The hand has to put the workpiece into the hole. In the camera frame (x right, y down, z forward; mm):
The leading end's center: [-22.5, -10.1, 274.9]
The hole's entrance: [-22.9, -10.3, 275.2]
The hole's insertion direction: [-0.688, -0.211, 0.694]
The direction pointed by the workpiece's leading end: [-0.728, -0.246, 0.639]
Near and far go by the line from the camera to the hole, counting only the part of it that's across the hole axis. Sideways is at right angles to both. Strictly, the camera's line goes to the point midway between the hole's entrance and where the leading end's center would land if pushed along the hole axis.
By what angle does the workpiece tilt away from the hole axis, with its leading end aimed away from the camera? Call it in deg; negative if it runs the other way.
-4
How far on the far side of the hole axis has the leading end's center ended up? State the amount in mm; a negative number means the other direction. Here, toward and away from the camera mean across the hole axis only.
0
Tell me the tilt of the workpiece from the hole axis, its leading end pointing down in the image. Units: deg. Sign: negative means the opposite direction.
-1
